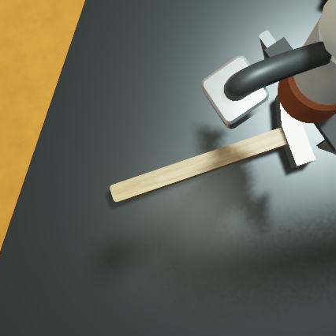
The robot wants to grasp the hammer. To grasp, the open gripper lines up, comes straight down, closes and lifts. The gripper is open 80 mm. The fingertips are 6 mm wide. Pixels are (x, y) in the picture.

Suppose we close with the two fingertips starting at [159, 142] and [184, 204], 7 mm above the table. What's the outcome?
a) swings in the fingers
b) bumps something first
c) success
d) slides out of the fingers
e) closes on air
a
